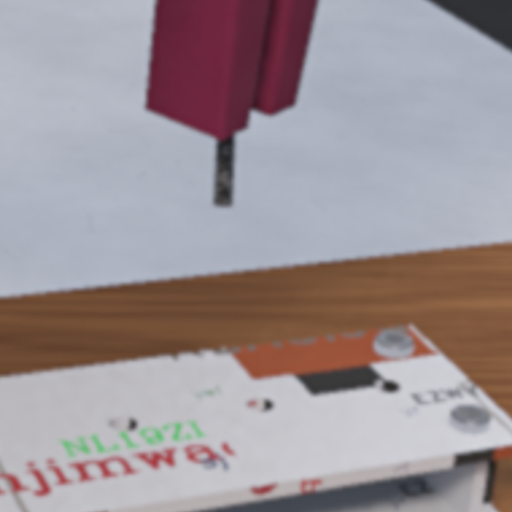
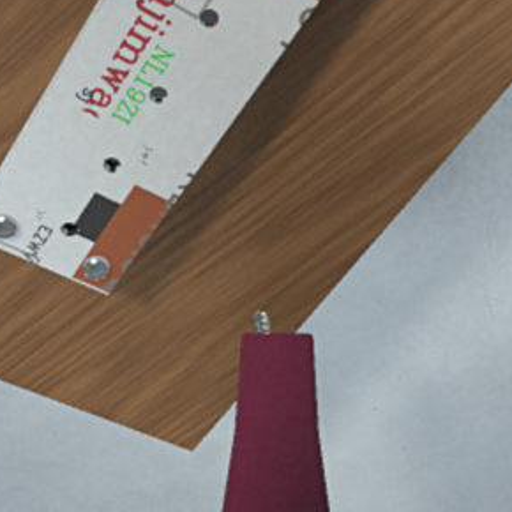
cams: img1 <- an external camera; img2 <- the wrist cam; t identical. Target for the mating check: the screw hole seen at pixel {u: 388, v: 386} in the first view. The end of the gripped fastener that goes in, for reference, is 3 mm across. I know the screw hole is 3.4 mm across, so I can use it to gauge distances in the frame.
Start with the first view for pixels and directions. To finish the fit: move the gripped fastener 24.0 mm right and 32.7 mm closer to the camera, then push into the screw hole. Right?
Not yet. Swing the gripped fastener's tail end 3° right and 6° closer to the camera, pivoting on its tip. Then make that move, and slide it straight in.
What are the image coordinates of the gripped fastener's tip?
(222, 204)
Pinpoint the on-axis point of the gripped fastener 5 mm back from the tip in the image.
(224, 170)
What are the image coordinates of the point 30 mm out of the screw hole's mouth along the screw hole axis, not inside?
(417, 160)
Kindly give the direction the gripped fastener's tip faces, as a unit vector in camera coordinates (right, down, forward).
[-0.06, 0.97, 0.24]
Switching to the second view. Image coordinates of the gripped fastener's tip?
(260, 315)
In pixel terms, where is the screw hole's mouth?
(69, 229)
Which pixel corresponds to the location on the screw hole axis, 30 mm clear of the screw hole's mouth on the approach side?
(35, 344)
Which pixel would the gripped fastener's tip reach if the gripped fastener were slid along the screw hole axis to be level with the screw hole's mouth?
(258, 289)
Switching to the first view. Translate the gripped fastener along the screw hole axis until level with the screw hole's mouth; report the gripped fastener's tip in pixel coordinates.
(217, 255)
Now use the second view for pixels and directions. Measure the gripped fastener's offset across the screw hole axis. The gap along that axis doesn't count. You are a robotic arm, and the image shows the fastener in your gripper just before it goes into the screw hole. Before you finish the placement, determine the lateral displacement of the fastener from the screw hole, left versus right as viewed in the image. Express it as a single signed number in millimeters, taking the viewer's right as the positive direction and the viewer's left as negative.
+38.7 mm
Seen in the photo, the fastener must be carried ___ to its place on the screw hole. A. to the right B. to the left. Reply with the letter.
B
